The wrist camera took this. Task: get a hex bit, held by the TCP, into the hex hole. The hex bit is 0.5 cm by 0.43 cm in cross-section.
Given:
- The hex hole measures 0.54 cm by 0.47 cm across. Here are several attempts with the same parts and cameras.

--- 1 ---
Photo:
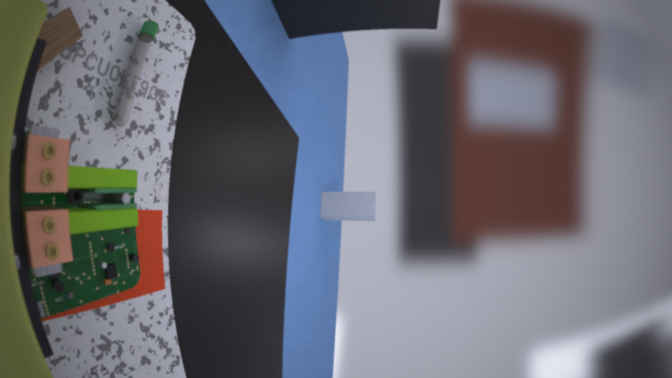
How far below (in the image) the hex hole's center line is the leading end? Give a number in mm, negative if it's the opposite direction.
-0.1

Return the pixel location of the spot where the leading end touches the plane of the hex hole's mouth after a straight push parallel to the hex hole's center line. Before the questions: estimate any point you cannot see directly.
(79, 196)

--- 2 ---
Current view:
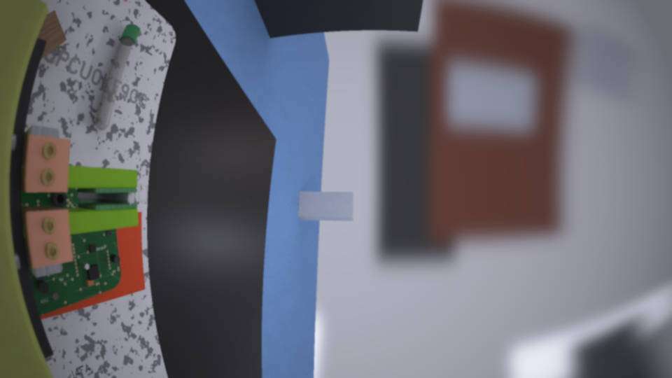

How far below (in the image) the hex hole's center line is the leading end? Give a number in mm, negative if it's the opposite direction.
-2.2

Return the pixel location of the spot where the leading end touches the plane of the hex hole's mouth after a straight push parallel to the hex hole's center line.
(64, 195)

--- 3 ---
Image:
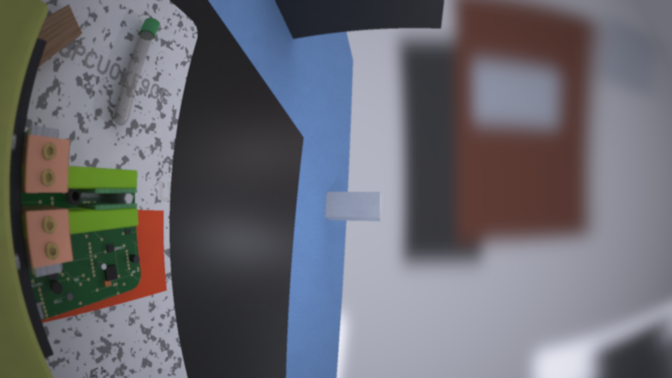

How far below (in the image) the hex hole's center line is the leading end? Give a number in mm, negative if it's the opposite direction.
-0.1

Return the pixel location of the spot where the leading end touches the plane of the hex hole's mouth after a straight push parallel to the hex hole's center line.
(77, 196)

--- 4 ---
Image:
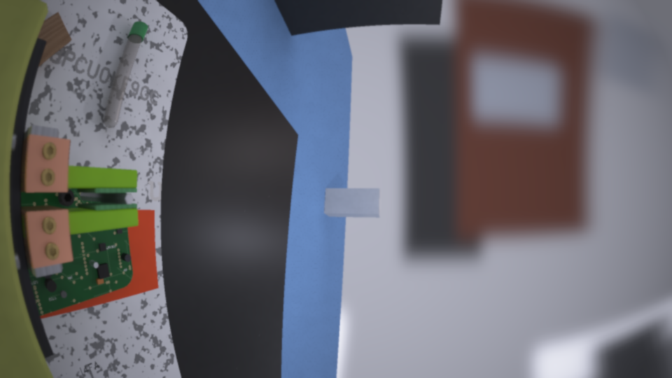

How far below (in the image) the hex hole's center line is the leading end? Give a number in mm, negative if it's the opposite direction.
-1.6

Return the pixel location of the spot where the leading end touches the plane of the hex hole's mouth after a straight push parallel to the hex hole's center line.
(72, 195)

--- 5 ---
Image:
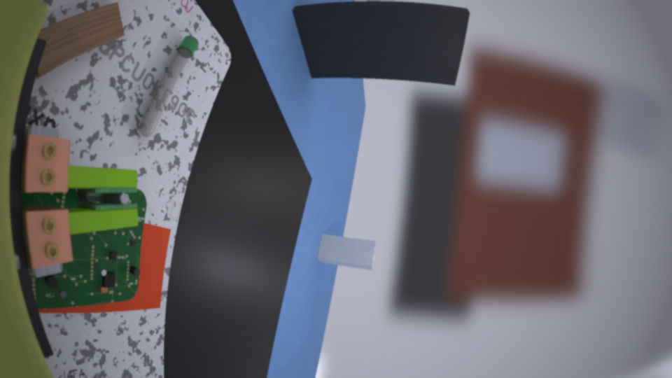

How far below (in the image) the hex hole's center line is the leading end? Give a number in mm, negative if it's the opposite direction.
0.0

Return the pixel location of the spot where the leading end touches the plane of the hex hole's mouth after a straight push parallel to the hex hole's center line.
(88, 196)

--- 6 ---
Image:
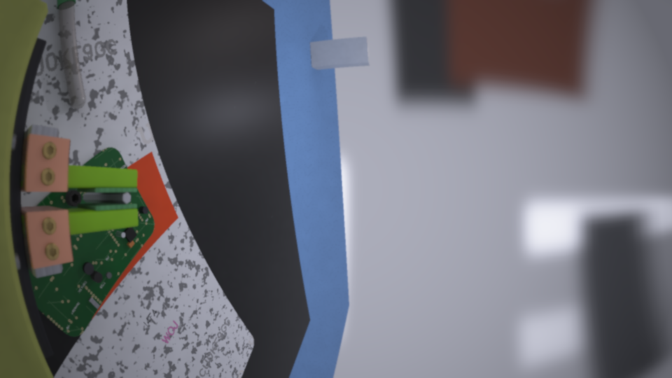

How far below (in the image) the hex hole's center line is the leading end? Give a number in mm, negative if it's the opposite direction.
-0.8

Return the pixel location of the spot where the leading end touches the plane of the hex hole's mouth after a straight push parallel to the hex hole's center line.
(73, 196)

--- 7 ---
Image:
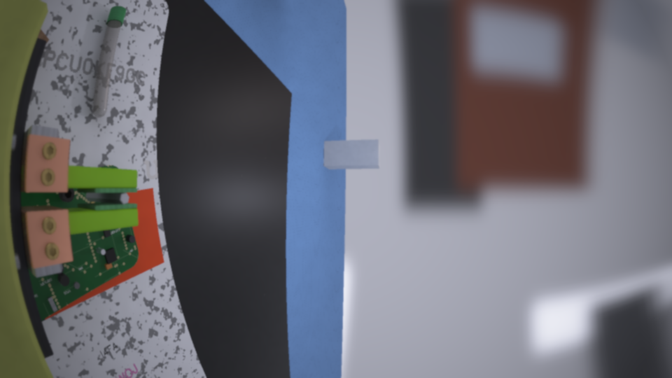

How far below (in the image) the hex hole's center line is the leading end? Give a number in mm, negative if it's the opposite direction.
+0.8

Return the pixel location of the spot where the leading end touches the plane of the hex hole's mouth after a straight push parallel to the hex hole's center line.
(75, 195)
